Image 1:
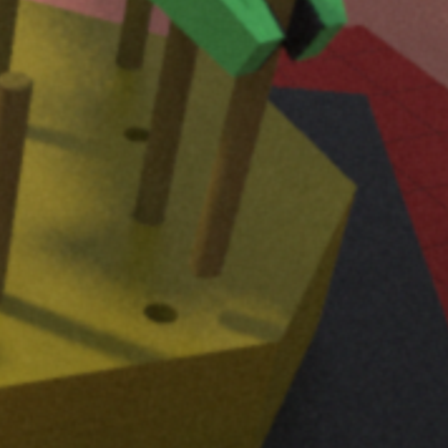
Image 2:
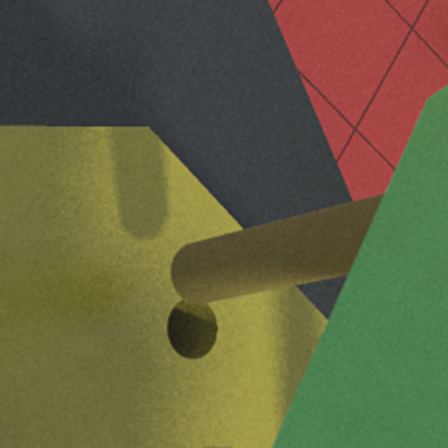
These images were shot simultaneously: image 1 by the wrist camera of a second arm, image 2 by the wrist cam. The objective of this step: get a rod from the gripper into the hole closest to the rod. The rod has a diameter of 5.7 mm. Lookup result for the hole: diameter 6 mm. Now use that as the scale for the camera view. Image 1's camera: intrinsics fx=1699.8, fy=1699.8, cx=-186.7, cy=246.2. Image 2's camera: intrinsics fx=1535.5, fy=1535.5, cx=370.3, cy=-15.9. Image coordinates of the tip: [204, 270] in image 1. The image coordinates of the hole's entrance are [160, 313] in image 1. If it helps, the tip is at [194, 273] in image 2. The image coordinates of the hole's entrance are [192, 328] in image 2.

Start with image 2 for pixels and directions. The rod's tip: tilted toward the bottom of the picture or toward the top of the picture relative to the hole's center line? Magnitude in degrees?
Down, 1.5°

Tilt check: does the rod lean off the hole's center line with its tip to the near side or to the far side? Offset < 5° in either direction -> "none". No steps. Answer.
none

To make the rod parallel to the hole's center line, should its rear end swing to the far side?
Yes

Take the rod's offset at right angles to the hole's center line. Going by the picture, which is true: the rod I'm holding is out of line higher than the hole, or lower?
higher

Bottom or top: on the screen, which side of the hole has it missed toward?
top

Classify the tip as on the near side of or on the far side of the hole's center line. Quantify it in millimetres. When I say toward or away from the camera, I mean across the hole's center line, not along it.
Near side, 4.5 mm

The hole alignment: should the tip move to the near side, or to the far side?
Far side
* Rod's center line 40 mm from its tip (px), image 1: [259, 60]
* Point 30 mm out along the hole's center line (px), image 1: [192, 164]
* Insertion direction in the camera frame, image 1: [-0.05, 0.82, 0.57]
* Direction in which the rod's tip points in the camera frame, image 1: [-0.09, 0.83, 0.55]
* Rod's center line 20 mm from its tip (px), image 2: [322, 244]
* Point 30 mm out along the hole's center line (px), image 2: [395, 301]
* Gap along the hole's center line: 7.9 mm
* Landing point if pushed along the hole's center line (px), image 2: [147, 282]
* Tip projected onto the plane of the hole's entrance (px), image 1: [195, 307]

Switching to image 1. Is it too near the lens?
No

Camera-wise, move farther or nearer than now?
Nearer
